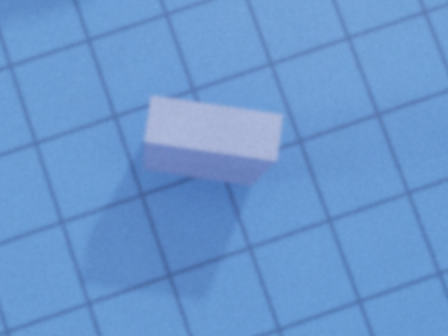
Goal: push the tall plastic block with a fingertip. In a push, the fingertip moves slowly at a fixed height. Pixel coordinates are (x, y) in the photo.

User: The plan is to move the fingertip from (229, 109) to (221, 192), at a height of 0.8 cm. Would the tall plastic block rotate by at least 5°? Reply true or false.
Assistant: true
